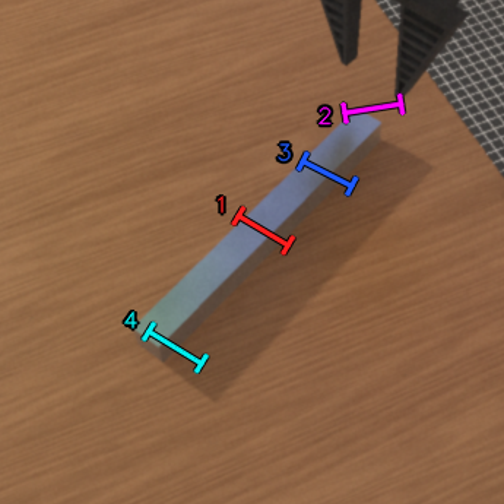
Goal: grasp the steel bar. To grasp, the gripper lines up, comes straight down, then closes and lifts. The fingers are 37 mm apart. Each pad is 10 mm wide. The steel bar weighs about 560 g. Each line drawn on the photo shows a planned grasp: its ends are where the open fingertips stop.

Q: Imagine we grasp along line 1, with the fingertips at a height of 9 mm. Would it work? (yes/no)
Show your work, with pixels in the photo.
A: Open fingertips: [238, 215] and [288, 245]
Way in: clear.
The fingers overlap it by 9 mm from their tips.
Width at the pads: 19 mm
Once gripped, the pads press on it head-on.
Weight: about 560 g
Center of mass: [265, 227], 2 mm horizontally from the middle of where it's gripped
The pads can hold that.
Answer: yes
